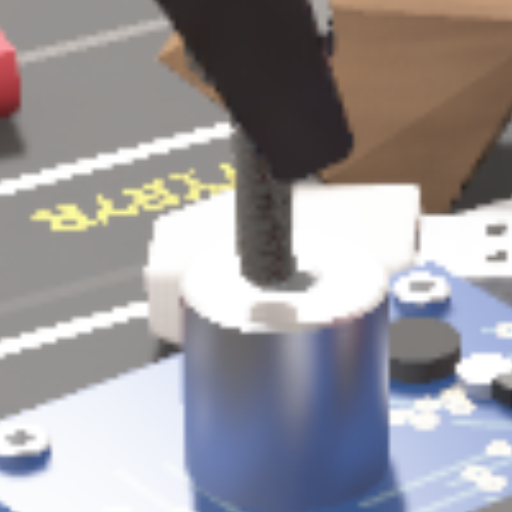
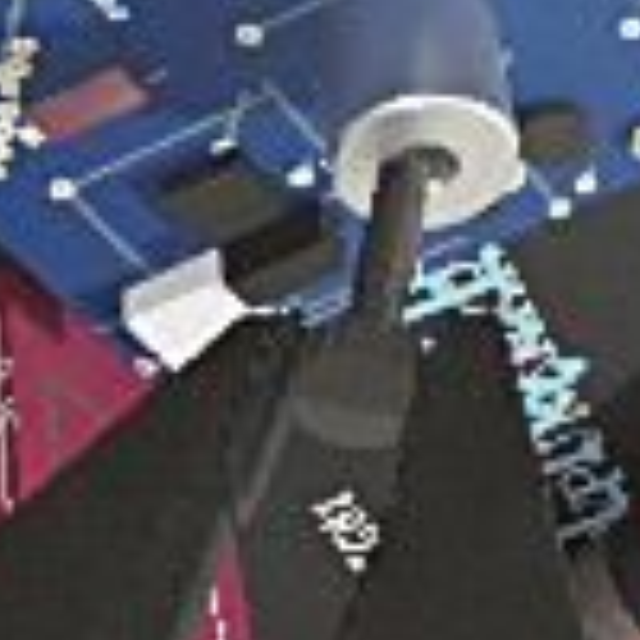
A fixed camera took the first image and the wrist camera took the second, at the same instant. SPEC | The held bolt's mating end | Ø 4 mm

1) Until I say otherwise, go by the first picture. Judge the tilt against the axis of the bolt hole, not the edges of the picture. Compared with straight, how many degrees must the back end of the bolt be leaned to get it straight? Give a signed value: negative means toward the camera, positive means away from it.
+14°
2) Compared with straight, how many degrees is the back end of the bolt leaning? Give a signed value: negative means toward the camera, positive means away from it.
-14°
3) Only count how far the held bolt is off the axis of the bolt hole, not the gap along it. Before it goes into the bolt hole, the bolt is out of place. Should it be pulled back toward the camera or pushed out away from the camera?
Pushed out
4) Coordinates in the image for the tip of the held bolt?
(266, 267)
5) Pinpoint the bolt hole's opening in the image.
(284, 276)
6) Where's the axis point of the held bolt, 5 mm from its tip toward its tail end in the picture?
(264, 211)
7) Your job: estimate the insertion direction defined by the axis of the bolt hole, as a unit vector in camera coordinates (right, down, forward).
[-0.03, 0.89, 0.46]
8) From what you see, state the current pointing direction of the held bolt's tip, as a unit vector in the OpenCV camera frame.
[-0.05, 0.75, 0.66]
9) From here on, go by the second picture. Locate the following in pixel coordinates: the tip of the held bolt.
(405, 172)
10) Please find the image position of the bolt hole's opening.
(425, 167)
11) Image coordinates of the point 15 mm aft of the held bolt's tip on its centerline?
(373, 323)
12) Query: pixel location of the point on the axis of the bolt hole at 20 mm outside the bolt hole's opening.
(459, 377)
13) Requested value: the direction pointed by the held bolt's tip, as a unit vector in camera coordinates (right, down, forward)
[0.00, -0.67, 0.74]
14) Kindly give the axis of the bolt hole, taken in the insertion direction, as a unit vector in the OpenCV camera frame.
[-0.24, -0.70, 0.67]
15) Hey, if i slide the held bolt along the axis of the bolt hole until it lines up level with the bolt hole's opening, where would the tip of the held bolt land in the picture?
(402, 156)
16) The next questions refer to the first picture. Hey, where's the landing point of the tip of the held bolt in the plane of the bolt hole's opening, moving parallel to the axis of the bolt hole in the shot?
(267, 290)
